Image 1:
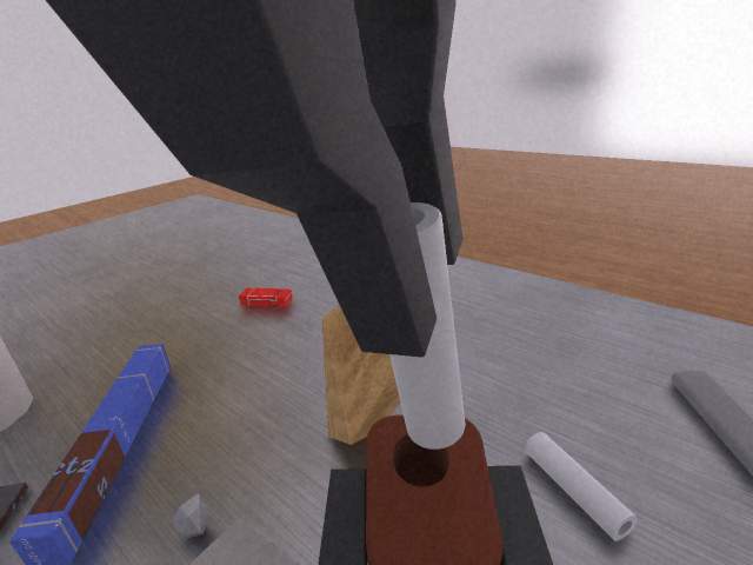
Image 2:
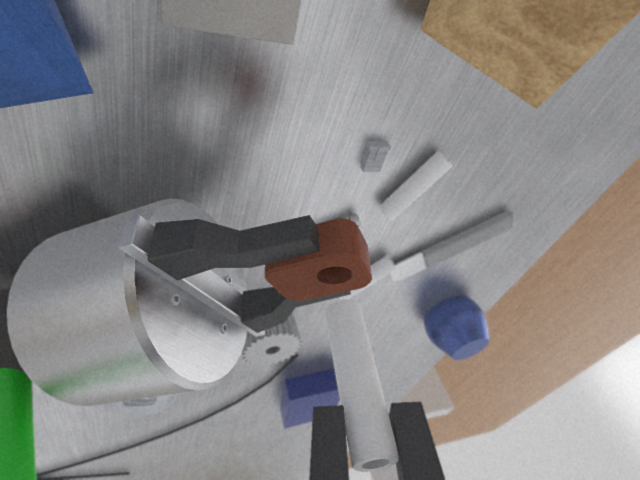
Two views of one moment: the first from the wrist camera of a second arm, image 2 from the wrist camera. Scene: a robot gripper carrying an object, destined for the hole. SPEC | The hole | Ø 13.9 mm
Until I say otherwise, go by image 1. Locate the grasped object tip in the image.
(435, 424)
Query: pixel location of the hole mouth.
(420, 458)
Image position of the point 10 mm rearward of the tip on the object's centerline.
(430, 393)
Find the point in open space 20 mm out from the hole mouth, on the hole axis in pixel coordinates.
(425, 414)
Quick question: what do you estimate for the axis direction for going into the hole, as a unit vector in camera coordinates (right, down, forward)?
[0.02, 0.72, 0.69]
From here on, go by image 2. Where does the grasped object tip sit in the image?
(342, 310)
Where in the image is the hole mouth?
(334, 275)
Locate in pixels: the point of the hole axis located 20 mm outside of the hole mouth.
(337, 325)
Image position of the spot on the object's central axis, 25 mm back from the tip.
(356, 373)
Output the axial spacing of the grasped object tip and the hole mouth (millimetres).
13.5
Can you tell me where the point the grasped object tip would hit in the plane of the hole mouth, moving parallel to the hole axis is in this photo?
(340, 278)
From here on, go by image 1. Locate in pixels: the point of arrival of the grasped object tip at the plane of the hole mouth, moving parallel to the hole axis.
(431, 452)
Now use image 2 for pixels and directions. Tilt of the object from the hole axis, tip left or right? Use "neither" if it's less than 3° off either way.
left
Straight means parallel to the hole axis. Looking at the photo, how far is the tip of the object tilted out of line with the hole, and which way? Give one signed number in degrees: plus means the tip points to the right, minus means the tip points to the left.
-6°
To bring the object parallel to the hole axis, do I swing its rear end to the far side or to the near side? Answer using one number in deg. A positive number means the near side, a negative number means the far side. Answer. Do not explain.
-12
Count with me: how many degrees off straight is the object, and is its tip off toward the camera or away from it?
12 degrees, away from the camera.
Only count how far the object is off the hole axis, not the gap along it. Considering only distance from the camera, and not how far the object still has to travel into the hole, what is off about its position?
It is too far from the camera
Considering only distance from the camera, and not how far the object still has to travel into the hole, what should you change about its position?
Move it closer to the camera
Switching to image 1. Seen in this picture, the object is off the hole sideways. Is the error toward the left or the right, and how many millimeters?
Toward the right, 2.3 mm
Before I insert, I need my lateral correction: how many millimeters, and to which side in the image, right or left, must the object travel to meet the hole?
2.3 mm, left
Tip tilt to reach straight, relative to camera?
7° away from the camera.
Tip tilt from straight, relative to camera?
7° toward the camera.
